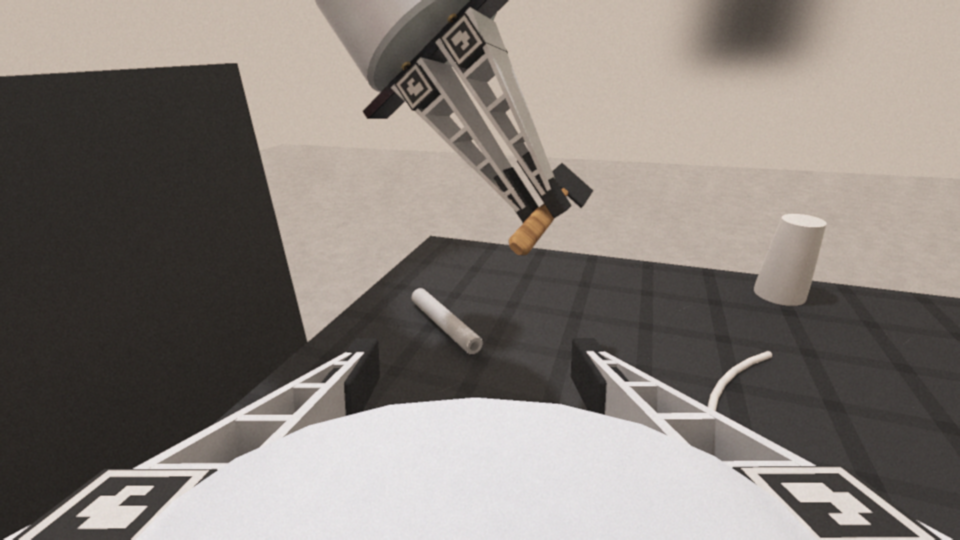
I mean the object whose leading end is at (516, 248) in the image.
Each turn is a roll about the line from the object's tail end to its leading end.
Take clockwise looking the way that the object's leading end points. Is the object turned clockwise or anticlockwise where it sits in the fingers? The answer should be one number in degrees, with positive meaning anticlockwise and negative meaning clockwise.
-14.6

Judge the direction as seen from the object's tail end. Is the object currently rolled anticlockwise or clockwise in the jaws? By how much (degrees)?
clockwise, 14.6°

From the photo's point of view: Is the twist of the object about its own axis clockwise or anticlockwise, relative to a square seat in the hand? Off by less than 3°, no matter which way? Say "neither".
anticlockwise

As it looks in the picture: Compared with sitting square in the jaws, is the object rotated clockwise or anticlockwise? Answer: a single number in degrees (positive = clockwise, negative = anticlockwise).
-14.6
